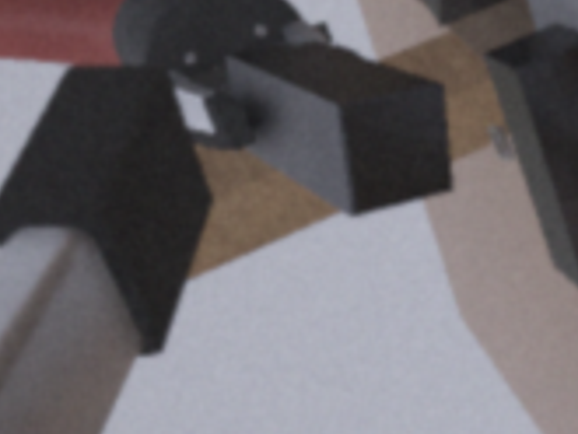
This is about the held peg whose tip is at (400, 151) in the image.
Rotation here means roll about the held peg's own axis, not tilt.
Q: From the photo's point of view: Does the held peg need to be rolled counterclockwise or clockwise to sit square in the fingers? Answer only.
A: counterclockwise
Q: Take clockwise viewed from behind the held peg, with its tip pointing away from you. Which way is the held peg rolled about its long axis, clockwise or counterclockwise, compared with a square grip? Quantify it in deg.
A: 12.2 deg counterclockwise
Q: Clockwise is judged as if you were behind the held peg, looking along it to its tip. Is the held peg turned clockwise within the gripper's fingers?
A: no
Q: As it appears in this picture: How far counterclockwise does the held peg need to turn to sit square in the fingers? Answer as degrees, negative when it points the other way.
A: 12.2
